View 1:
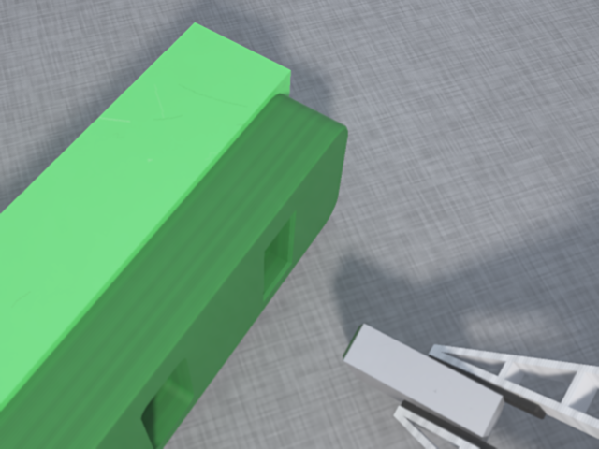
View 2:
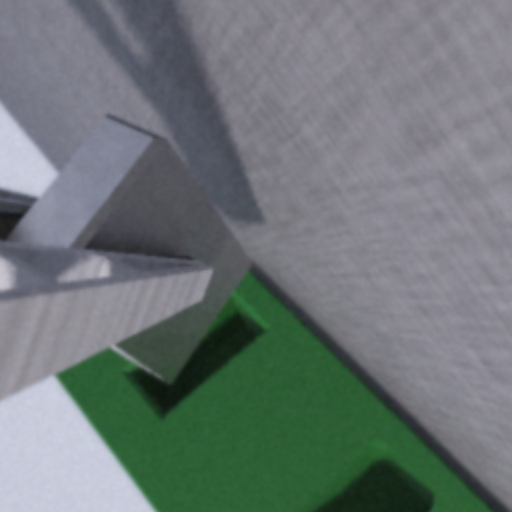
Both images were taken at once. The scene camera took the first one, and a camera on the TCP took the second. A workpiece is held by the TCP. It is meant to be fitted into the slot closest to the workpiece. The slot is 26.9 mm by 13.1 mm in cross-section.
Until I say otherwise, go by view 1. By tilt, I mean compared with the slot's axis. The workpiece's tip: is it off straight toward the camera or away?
Away, by 6°.
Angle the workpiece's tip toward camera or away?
toward
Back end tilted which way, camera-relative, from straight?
Toward the camera.
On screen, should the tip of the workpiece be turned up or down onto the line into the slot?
up
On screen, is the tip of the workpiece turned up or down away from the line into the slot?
down
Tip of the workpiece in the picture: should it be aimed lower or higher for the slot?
higher
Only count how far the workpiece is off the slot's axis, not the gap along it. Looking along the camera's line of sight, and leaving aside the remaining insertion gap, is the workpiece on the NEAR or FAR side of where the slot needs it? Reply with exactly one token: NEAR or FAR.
NEAR
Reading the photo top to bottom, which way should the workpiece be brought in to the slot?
Toward the top
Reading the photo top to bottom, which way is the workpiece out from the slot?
Toward the bottom
